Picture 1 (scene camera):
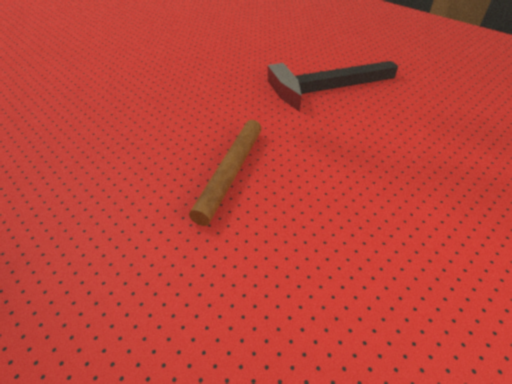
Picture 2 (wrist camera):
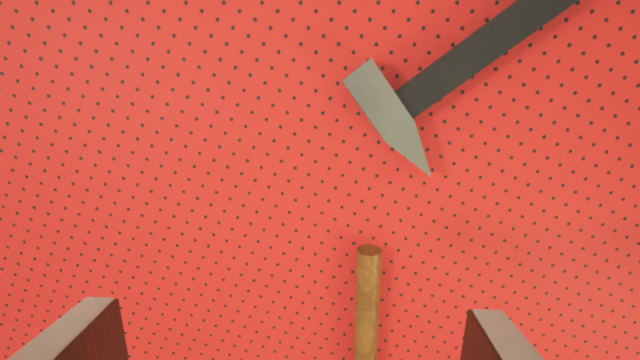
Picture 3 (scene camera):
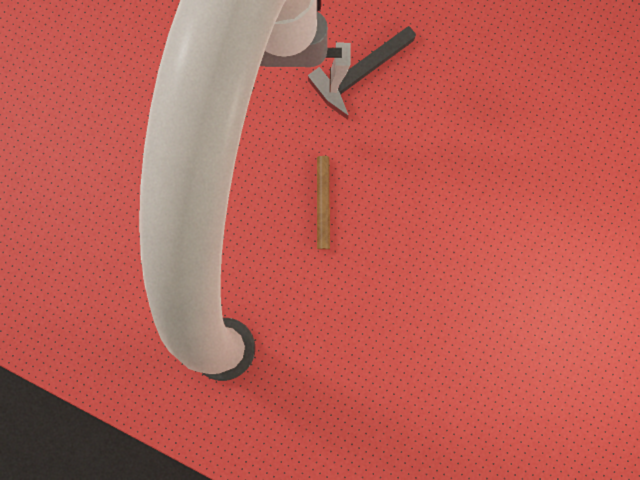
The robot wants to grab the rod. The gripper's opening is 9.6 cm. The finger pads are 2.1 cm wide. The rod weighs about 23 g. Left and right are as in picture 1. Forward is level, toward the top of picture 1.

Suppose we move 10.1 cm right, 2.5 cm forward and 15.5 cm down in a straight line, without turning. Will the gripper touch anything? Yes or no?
Yes
